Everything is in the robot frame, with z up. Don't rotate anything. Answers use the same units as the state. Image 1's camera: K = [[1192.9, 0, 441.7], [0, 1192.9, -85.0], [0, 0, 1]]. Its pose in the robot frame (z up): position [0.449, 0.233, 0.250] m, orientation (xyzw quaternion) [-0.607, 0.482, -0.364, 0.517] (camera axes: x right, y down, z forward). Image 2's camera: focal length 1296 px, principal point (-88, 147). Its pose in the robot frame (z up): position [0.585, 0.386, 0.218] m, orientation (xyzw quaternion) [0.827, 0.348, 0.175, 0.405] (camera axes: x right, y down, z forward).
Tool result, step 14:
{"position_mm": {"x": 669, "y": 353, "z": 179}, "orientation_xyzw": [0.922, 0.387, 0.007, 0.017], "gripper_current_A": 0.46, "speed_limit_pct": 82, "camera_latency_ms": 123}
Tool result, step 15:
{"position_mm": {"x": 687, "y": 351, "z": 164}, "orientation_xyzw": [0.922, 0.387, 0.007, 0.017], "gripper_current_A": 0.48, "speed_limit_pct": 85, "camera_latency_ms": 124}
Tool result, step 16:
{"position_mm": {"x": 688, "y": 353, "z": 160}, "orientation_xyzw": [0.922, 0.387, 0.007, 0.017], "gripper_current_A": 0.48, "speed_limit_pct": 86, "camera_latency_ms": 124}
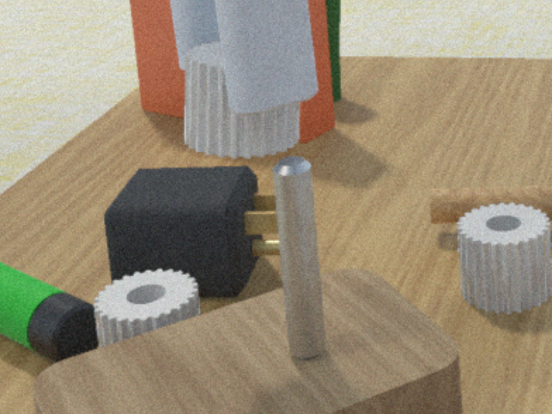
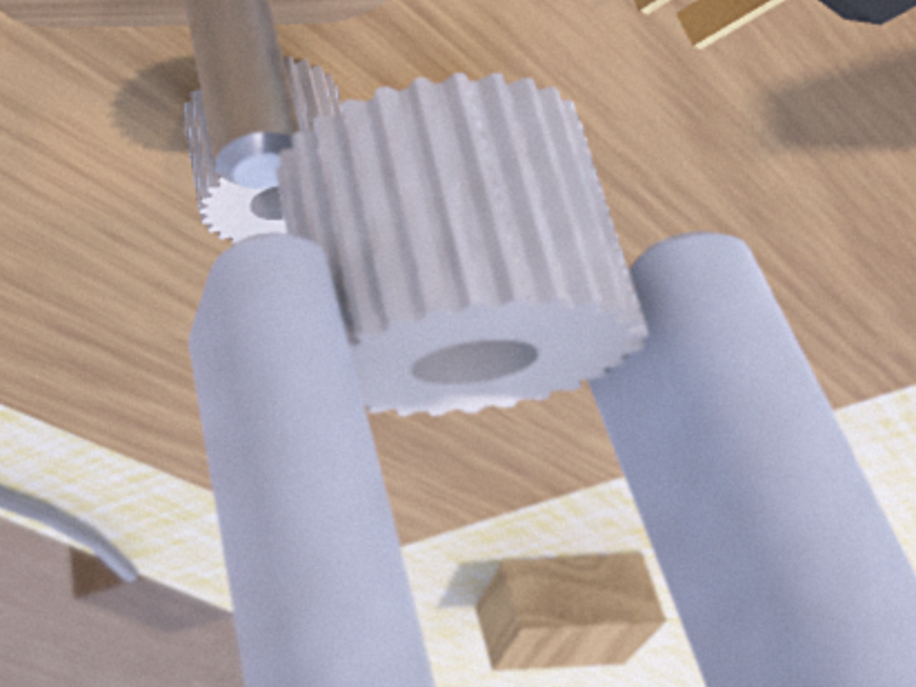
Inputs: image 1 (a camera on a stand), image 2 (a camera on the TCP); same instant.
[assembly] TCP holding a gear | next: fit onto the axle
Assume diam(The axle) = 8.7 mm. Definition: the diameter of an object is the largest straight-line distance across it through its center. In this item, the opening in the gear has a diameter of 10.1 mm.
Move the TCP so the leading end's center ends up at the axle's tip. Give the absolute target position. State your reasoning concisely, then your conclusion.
Now at {"x": 688, "y": 353, "z": 160}
Move by {"x": -4, "y": -14, "z": -3}
x: 688 - 4 = 684
y: 353 - 14 = 339
z: 160 - 3 = 157
Answer: {"x": 684, "y": 339, "z": 157}
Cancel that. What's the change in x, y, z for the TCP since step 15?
{"x": 1, "y": 2, "z": -4}
